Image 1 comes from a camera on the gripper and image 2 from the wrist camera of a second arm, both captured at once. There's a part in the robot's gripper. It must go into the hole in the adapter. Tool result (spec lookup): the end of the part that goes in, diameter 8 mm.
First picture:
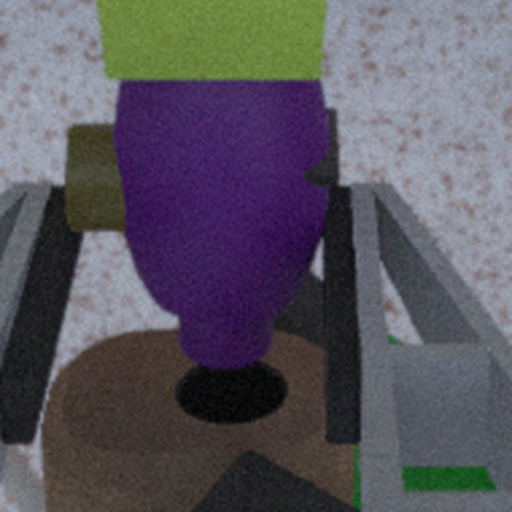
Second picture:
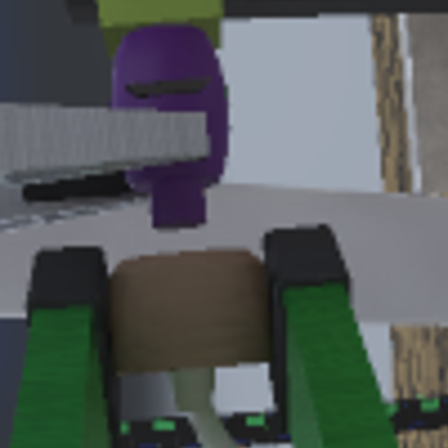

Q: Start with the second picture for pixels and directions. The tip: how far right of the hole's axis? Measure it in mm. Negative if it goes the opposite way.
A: 0.0
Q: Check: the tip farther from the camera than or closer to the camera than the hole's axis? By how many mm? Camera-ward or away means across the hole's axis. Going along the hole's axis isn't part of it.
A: Farther, 0.4 mm
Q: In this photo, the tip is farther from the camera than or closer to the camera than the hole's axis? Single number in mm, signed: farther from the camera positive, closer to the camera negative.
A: 0.4
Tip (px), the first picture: [226, 342]
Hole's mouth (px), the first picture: [231, 390]
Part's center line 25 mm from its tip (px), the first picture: [220, 75]
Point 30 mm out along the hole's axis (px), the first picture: [224, 74]
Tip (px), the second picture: [179, 225]
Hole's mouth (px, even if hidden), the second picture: [182, 258]
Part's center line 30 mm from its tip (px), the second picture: [162, 29]
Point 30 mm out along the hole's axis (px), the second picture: [165, 59]
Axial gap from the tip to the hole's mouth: 4.9 mm
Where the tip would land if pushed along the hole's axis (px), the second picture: [182, 259]
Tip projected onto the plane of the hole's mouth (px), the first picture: [227, 390]
